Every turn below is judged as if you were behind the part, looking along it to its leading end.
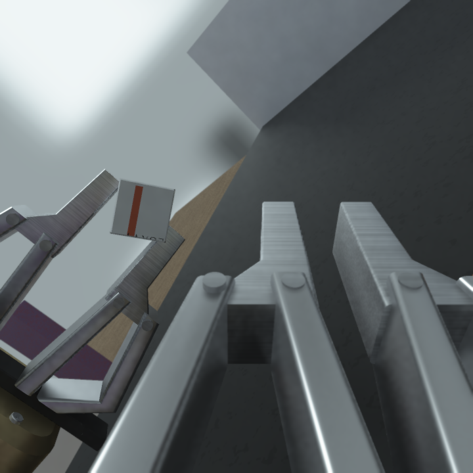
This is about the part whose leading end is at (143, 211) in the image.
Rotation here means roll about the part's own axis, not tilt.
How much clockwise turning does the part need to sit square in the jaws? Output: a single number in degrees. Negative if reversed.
-31.3
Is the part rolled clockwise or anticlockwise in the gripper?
Clockwise
